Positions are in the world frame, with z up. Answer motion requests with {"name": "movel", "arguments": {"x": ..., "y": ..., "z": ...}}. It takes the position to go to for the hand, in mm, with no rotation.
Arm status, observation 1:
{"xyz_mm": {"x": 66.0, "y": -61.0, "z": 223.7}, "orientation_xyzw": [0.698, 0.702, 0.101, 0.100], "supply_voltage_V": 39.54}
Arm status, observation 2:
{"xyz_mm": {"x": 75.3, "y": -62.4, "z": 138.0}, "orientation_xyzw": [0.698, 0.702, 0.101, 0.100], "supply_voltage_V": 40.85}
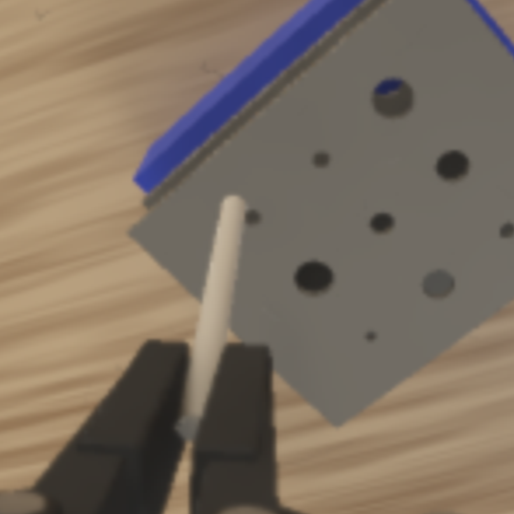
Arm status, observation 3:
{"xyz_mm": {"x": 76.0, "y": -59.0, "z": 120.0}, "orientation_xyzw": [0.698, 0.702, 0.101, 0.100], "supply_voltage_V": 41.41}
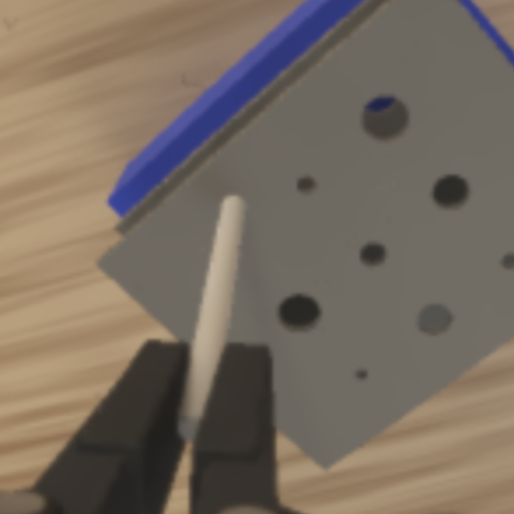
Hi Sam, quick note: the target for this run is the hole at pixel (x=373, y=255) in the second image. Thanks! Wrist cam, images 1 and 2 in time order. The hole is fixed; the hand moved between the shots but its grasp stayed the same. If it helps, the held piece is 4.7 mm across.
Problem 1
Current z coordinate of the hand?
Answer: 120.0 mm
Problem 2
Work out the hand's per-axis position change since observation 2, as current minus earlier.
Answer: {"x": 0.7, "y": 3.4, "z": -18.0}
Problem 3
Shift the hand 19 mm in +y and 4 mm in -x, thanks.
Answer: {"name": "movel", "arguments": {"x": 72.0, "y": -40.0, "z": 120.0}}
